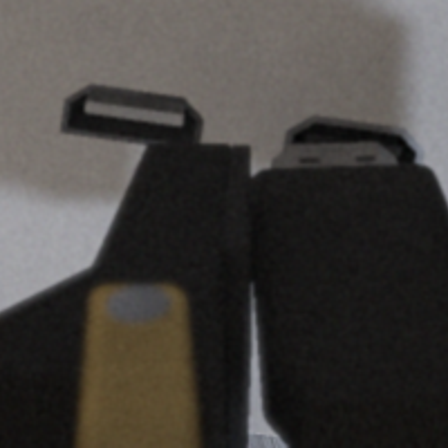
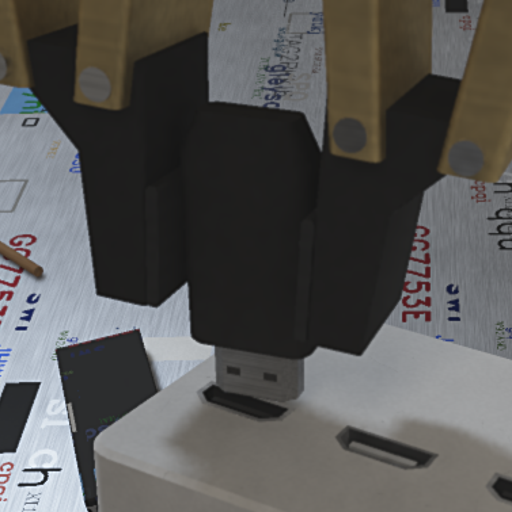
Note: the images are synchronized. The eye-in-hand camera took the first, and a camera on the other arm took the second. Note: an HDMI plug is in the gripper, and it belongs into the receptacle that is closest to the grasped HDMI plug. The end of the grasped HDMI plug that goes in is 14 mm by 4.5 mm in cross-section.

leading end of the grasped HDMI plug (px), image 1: x=332, y=160
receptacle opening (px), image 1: x=354, y=148
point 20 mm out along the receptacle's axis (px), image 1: x=372, y=238
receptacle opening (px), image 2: x=242, y=403
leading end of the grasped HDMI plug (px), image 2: x=257, y=391
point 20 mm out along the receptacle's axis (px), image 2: x=242, y=291
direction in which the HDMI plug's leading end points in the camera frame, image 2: [-0.06, 0.87, 0.49]
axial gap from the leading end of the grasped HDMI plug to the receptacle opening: 0.0029 m
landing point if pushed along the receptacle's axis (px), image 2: x=257, y=406
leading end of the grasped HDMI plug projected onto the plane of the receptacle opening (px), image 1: x=330, y=149
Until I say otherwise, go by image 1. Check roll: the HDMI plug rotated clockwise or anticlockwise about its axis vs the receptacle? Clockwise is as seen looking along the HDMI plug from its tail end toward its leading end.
anticlockwise
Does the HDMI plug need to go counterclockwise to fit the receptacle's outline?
No
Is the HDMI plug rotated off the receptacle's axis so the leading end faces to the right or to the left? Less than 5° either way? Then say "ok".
ok
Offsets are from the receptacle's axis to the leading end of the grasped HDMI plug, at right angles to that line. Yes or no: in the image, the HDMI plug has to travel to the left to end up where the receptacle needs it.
No
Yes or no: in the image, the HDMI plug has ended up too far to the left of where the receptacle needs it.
Yes
